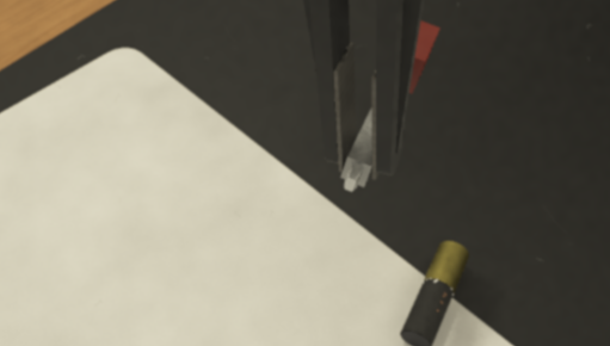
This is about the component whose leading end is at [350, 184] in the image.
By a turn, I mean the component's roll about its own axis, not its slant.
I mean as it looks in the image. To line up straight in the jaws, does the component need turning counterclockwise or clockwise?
Counterclockwise
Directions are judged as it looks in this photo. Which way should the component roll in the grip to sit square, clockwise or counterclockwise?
Counterclockwise
